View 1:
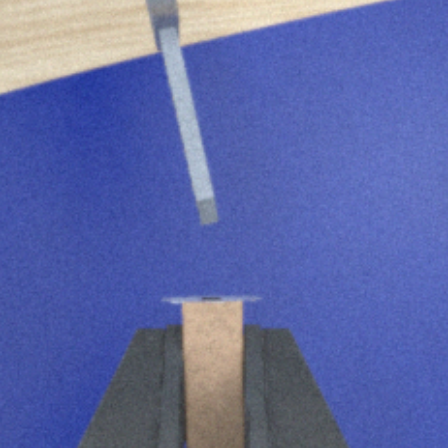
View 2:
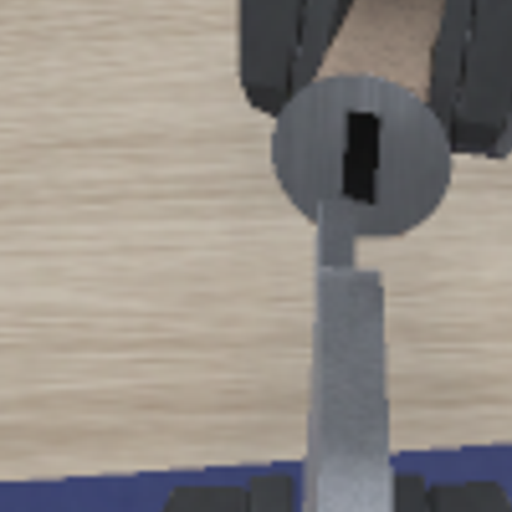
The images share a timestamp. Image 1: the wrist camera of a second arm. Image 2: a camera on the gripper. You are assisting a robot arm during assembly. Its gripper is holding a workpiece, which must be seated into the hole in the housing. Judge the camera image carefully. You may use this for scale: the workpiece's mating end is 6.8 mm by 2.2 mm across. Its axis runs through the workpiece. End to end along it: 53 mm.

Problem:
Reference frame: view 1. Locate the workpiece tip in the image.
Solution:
(209, 223)
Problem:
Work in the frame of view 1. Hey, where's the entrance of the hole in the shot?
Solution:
(211, 299)
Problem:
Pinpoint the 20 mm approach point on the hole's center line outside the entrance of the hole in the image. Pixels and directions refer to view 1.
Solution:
(208, 142)
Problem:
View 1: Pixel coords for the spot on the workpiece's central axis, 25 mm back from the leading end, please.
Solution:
(167, 35)
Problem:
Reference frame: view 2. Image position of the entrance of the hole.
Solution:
(361, 157)
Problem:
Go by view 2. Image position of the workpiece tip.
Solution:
(333, 221)
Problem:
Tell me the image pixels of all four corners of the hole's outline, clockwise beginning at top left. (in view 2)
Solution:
(346, 109), (381, 114), (375, 204), (341, 199)
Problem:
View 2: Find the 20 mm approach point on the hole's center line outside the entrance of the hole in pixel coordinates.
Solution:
(300, 302)
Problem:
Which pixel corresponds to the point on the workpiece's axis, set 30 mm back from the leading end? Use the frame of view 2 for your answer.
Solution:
(335, 488)
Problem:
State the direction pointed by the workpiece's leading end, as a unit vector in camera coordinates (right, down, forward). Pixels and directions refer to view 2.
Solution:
[0.00, -0.48, 0.88]
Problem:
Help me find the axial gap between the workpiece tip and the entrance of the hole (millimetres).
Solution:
9.6 mm
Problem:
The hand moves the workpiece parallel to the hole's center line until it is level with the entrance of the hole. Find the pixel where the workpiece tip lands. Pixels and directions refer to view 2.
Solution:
(360, 156)
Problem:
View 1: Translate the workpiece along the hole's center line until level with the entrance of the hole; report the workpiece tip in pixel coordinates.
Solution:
(211, 299)
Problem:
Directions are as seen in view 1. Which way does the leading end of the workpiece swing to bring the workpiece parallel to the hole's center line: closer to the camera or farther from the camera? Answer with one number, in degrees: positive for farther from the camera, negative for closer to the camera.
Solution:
-1
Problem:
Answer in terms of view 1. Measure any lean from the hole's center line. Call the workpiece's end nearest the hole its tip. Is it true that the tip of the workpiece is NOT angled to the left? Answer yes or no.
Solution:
yes
